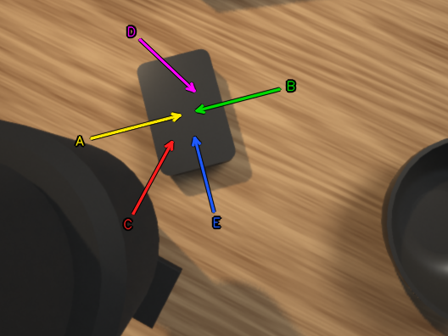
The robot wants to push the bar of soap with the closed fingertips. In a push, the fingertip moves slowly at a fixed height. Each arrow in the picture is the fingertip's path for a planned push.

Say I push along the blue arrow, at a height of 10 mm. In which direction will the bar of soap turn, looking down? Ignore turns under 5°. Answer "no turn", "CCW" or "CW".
no turn

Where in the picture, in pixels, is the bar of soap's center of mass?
[186, 114]

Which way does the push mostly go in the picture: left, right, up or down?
up

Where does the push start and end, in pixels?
From [213, 211] to [194, 137]
